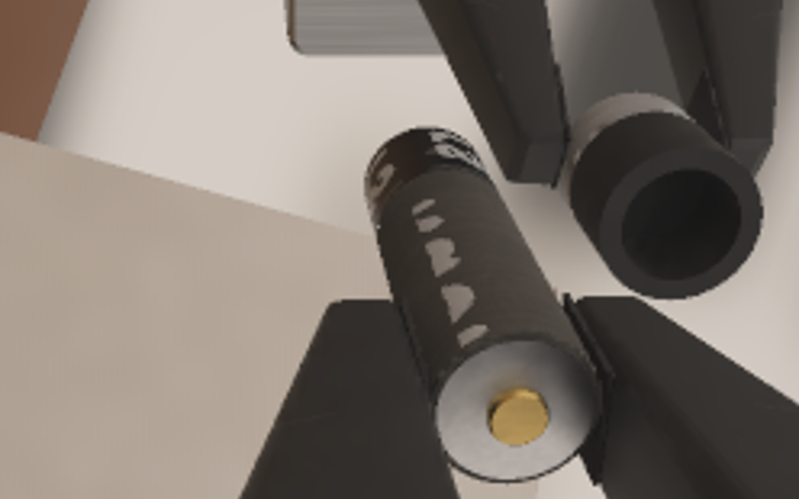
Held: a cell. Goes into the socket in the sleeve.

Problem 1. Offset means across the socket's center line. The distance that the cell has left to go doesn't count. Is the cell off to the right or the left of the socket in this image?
The left
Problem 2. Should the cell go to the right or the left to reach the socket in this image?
The right
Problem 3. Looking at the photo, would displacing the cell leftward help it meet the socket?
No
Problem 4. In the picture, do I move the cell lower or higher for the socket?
Move it lower in the picture.
